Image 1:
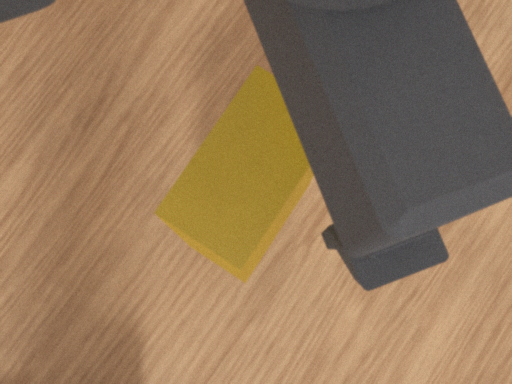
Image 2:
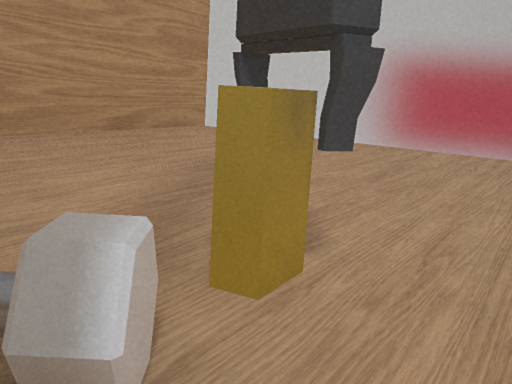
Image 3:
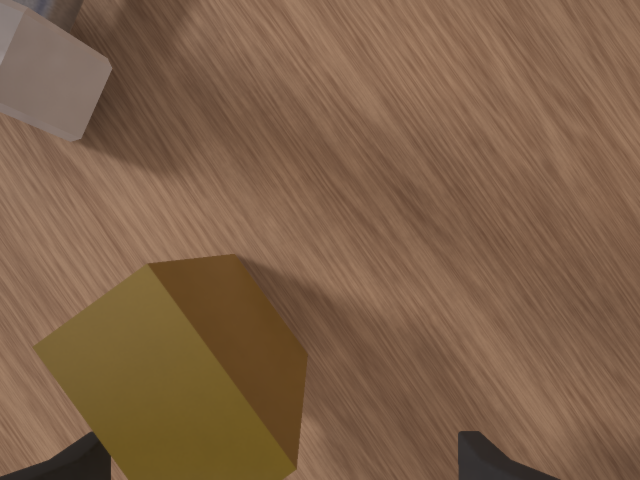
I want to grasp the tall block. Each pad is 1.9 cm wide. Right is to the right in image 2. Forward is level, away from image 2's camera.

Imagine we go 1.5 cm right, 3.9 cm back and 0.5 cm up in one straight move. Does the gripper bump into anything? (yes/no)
no
